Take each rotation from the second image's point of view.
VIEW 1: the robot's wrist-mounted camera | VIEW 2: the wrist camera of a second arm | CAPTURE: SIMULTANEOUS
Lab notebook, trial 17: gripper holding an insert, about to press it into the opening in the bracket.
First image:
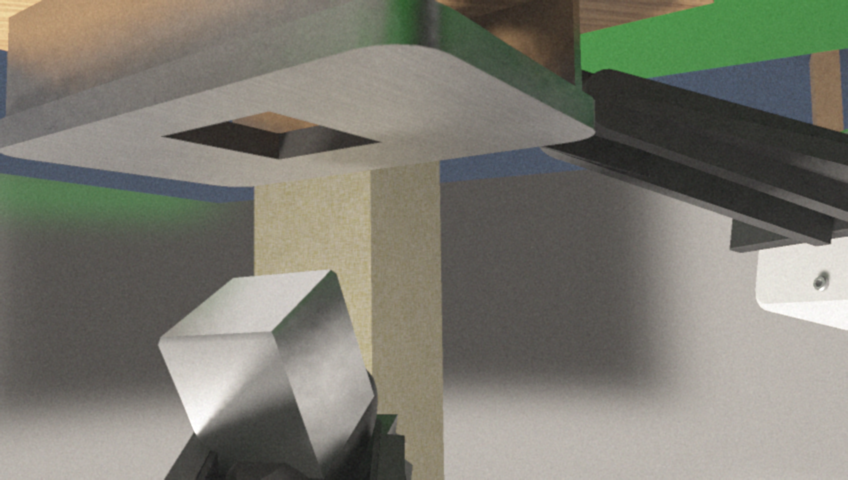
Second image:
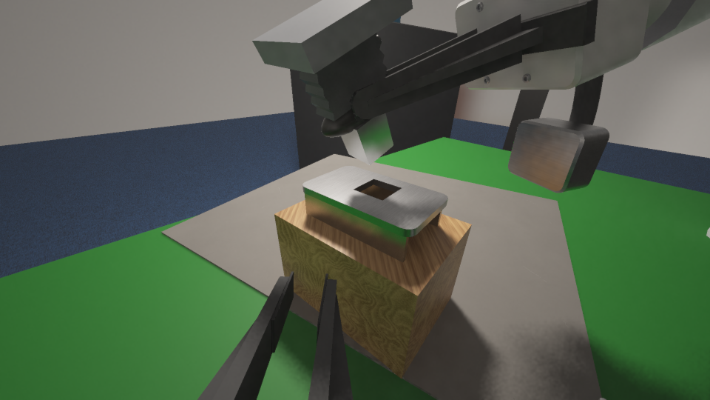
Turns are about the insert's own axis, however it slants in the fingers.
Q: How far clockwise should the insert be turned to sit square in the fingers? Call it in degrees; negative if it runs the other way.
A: 19
